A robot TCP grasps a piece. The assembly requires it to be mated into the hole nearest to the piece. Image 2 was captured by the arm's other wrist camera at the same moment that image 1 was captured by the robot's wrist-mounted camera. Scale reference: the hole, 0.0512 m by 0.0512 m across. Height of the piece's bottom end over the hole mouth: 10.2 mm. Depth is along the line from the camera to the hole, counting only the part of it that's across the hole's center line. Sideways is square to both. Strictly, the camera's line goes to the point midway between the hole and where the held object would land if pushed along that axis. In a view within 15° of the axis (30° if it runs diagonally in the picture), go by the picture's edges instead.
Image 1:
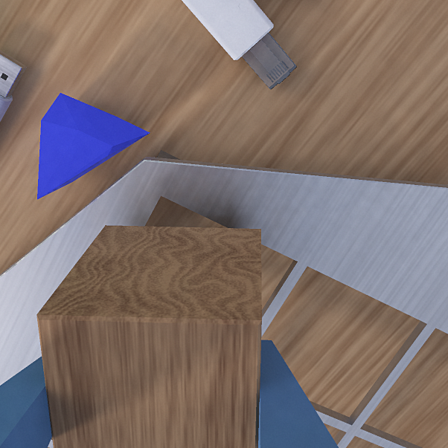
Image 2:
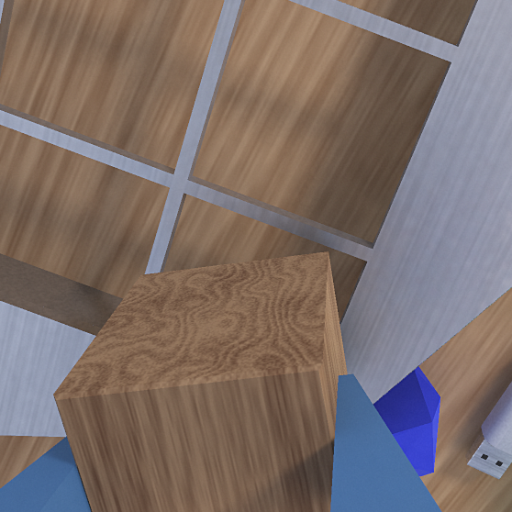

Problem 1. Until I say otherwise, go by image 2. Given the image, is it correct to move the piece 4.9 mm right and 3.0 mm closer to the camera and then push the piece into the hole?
No. That move goes the wrong way. Tilt the piece's rear end 4° left, pivoting on its leading end. Twist it 28° clockwise, as seen from its rear end. Shift the piece 4.9 mm left and 3.0 mm closer to the camera. Then guide it straight in.
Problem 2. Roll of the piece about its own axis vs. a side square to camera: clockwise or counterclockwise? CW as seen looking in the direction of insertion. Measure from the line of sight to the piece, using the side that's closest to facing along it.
Counterclockwise
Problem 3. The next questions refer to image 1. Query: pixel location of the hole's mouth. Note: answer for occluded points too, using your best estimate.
(195, 290)
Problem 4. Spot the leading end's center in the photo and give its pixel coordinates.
(185, 294)
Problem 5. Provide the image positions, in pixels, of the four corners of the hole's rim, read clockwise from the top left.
(160, 195), (297, 261), (226, 373), (94, 319)
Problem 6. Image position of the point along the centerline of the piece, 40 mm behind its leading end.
(159, 387)
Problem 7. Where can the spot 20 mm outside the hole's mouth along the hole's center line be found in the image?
(192, 326)
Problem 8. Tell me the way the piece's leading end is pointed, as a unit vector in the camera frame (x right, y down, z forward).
[0.01, -0.28, 0.96]
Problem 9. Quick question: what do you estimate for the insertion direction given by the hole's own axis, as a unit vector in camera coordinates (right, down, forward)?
[-0.06, -0.29, 0.96]
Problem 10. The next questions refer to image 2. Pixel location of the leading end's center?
(251, 344)
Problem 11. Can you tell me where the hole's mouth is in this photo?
(246, 308)
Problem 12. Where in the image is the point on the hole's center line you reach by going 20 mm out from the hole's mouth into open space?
(227, 350)
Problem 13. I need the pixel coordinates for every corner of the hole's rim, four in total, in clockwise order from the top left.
(183, 192), (367, 261), (303, 412), (136, 350)
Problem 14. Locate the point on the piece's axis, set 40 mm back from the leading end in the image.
(220, 462)
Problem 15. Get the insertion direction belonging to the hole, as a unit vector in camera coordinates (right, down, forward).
[0.09, -0.28, 0.96]
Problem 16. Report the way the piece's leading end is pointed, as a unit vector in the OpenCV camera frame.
[0.01, -0.28, 0.96]
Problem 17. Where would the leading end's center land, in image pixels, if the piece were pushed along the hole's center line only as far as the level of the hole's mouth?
(259, 323)
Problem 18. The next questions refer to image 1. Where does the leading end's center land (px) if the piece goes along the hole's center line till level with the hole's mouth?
(187, 277)
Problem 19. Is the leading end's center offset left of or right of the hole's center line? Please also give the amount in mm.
Left, 3.3 mm
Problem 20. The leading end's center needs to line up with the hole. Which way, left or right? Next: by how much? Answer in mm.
Right, 3.3 mm
